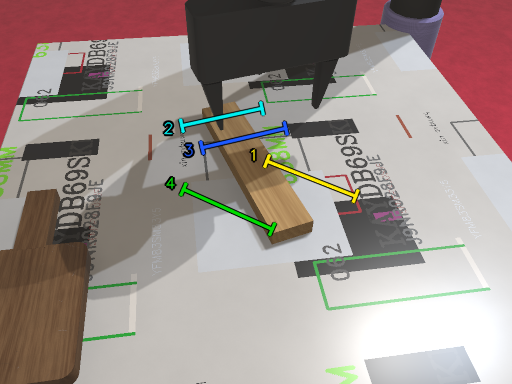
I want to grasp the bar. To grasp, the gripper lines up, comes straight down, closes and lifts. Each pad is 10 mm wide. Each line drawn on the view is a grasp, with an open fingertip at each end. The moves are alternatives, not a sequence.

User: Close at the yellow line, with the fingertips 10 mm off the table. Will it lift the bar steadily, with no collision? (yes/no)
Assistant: no

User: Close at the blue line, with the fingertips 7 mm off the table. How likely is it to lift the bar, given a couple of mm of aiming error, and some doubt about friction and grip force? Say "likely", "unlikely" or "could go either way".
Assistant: likely

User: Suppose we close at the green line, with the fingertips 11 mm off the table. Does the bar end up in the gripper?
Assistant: No.
